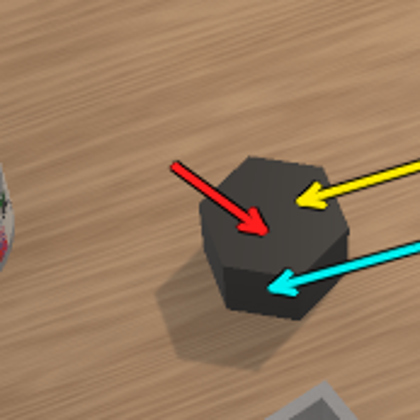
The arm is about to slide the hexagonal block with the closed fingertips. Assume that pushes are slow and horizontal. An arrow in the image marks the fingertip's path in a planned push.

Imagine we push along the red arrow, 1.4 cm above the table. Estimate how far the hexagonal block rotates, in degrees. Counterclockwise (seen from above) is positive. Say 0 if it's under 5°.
0
